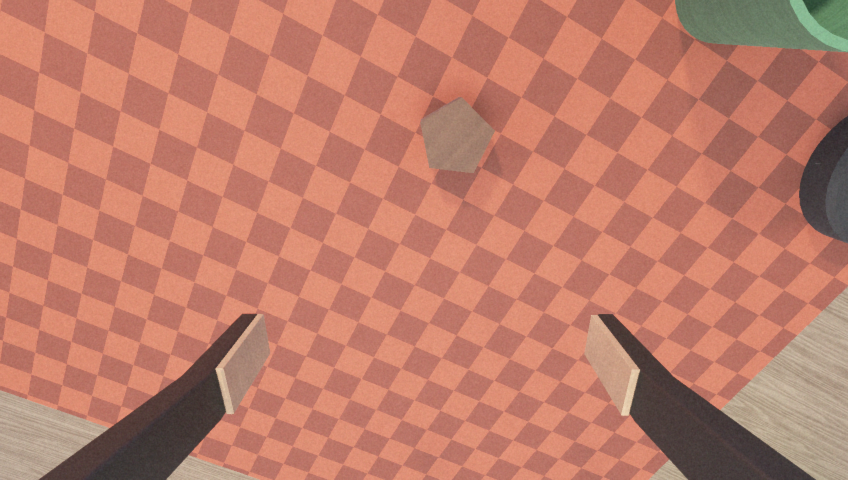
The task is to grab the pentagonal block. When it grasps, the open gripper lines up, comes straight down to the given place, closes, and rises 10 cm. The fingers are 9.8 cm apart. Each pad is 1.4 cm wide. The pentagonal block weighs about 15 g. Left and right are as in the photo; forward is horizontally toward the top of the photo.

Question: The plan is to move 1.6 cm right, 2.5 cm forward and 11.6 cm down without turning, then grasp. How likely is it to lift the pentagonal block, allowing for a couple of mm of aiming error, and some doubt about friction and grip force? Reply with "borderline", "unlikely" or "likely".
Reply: borderline
